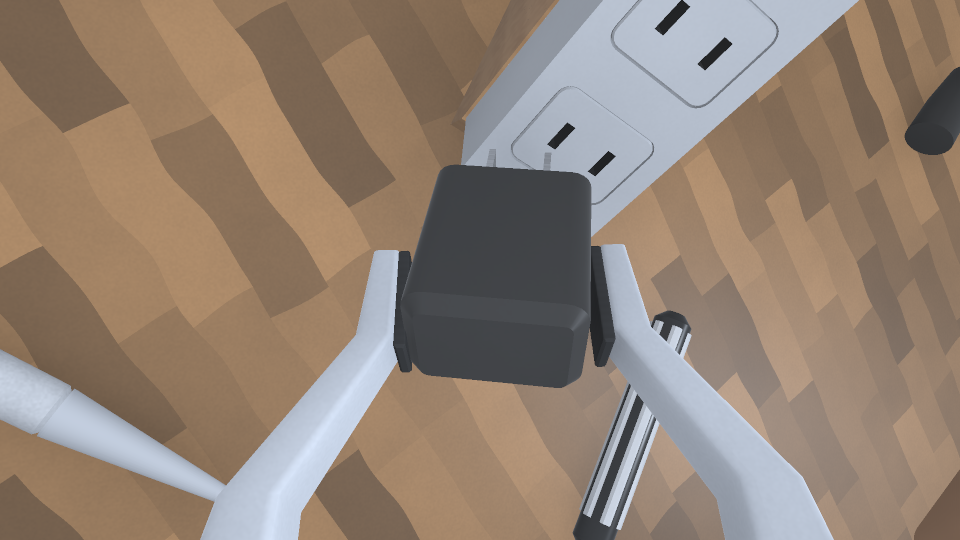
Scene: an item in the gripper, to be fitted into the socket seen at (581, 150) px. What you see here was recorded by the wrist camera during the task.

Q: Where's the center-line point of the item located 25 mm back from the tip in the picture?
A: [509, 233]
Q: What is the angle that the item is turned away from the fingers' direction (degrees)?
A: 14°
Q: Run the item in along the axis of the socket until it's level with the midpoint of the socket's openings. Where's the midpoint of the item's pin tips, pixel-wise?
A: [520, 153]
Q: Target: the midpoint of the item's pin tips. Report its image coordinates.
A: [520, 160]
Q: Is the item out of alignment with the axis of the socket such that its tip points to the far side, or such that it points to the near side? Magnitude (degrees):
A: near side, 1°
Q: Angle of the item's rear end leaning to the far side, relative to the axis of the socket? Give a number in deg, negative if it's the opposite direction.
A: 1
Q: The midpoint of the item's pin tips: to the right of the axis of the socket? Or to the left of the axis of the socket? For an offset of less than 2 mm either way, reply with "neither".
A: left
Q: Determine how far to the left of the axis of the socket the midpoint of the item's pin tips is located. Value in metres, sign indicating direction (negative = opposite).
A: 0.0145
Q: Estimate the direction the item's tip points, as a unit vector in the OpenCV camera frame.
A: [0.12, -0.71, 0.70]
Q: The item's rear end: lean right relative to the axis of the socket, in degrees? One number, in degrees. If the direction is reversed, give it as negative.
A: -6
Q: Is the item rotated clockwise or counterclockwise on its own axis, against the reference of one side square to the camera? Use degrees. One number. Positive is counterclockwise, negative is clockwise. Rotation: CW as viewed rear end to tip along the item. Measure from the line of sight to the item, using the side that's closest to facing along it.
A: 5
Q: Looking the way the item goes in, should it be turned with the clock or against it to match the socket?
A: With it
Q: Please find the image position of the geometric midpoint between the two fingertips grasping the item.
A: [499, 263]
